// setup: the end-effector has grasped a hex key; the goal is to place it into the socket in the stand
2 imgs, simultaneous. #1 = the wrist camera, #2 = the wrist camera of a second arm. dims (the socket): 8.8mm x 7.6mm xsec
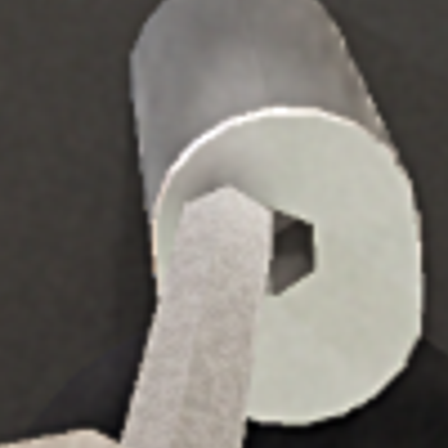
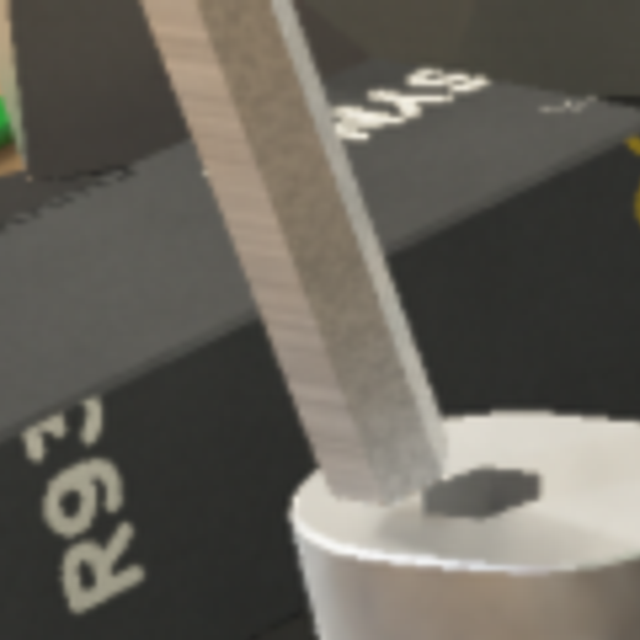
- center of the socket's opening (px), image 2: x=481, y=492
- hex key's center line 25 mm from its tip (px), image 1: x=194, y=388

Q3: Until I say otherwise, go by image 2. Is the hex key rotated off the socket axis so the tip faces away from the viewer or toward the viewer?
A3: away
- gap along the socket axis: 2.4 mm
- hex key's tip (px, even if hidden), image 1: x=227, y=228

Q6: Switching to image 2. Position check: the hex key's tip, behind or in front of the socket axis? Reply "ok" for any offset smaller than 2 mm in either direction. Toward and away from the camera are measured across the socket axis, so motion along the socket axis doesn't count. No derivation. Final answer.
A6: ok

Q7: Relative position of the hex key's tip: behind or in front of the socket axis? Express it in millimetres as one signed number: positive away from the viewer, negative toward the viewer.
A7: -0.8
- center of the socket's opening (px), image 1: x=271, y=251
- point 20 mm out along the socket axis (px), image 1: x=304, y=374
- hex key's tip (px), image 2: x=392, y=475

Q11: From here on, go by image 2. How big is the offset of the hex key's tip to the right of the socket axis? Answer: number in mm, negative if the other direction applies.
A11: -5.3

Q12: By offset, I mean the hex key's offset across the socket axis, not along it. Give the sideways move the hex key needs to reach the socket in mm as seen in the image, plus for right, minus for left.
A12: +5.3 mm

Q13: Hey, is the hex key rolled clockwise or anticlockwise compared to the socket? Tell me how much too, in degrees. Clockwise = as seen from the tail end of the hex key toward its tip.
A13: clockwise, 7°

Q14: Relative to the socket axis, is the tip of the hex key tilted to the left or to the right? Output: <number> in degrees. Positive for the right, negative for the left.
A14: 7

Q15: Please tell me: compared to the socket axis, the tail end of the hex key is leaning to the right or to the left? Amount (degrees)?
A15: left, 7°
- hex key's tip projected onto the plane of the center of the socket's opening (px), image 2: x=400, y=510
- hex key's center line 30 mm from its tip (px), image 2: x=236, y=53
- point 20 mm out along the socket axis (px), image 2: x=418, y=194
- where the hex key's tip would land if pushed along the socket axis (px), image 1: x=224, y=215

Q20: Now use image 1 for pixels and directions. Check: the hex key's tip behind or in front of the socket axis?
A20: in front
